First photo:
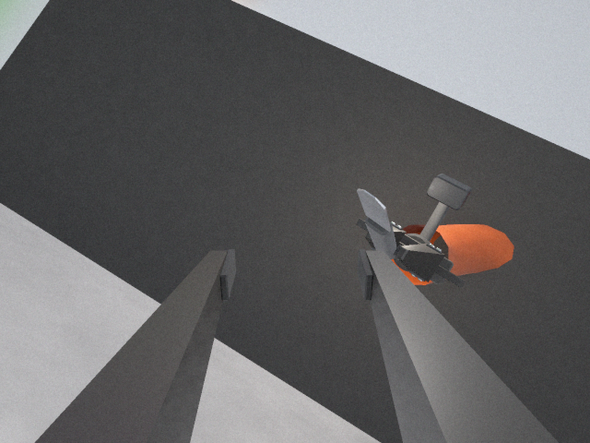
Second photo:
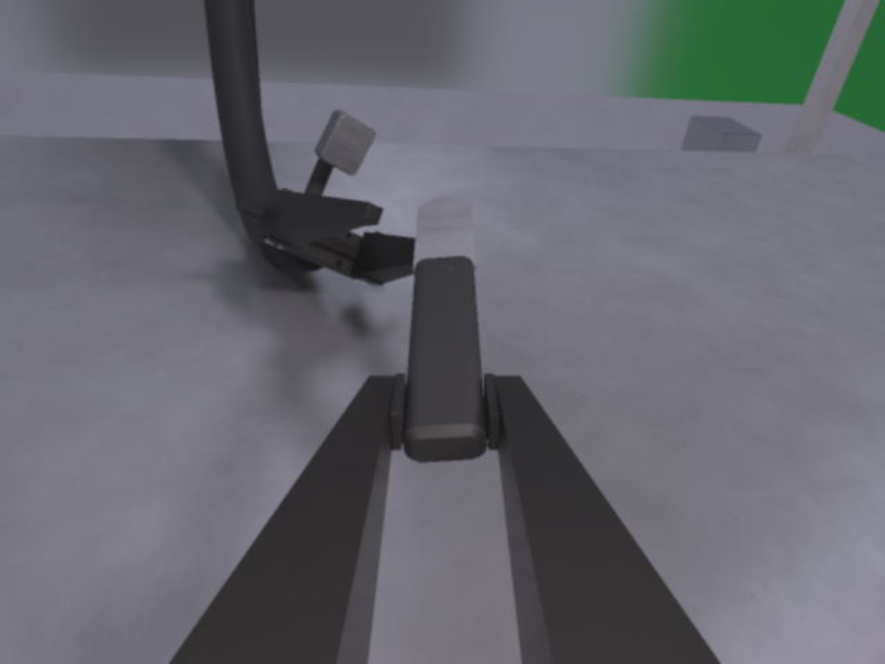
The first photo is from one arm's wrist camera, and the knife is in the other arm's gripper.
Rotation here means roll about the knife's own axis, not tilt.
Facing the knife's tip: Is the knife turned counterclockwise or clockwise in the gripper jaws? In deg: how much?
5° clockwise
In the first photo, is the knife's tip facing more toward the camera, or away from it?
toward
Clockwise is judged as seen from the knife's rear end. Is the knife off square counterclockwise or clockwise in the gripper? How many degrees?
5° counterclockwise
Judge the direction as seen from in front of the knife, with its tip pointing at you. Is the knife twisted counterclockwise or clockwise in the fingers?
clockwise
